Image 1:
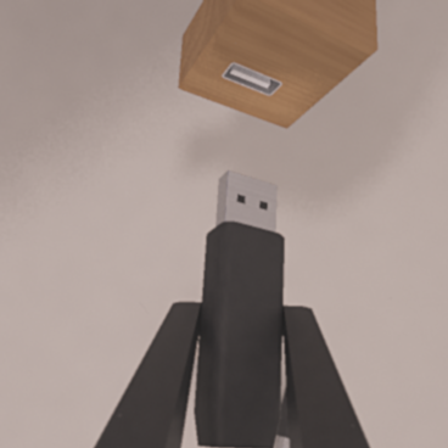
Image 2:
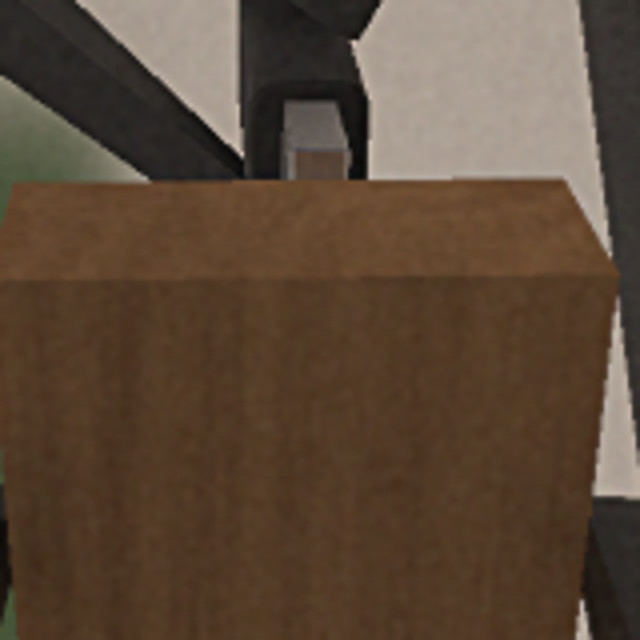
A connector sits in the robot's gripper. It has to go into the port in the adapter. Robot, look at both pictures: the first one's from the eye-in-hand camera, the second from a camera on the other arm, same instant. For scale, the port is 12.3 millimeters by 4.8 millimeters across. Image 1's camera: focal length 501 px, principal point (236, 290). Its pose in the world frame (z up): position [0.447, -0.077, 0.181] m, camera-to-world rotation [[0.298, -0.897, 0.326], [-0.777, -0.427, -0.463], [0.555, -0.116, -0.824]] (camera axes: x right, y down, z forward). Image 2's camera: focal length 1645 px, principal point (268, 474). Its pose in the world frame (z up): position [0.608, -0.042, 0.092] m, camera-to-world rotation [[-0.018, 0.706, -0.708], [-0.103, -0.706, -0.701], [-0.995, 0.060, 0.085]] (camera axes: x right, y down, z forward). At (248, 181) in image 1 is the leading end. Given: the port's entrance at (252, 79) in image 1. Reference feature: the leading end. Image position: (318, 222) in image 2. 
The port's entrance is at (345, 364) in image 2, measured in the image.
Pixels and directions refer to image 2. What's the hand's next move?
It's lined up and straight, so slide it straight in.

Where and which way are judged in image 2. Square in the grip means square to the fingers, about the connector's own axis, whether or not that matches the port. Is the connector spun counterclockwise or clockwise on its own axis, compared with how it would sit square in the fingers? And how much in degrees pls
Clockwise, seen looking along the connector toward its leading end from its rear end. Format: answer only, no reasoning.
Clockwise, 29°

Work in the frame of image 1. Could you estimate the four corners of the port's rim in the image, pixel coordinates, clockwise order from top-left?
(233, 63), (281, 83), (269, 94), (223, 76)

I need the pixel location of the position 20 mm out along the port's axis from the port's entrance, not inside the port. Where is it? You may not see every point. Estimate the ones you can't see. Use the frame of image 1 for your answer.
(249, 159)

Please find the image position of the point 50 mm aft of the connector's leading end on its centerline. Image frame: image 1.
(236, 426)

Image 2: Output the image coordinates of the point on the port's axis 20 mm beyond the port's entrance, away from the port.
(324, 248)

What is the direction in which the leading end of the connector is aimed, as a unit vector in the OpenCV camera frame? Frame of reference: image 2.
[0.04, 0.50, -0.86]

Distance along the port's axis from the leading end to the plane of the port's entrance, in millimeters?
25.3 mm

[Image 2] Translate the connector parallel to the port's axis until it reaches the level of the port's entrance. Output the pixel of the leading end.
(344, 364)

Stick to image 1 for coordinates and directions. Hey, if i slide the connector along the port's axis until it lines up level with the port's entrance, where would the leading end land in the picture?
(252, 79)

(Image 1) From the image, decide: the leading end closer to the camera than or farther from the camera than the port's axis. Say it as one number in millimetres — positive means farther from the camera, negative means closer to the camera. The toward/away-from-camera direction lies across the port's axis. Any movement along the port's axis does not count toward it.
0.0
